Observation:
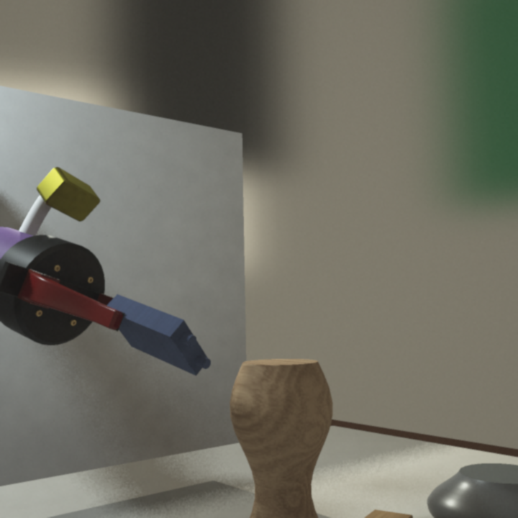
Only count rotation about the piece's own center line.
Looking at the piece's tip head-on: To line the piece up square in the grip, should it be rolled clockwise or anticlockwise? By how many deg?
Anticlockwise, 27.7 degrees
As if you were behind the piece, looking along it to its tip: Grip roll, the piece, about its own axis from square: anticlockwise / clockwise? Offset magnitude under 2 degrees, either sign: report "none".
Anticlockwise
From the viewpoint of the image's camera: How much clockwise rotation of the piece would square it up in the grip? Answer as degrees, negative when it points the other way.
-27.7
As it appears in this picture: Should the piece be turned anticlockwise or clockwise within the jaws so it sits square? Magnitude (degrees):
Anticlockwise, 27.7 degrees
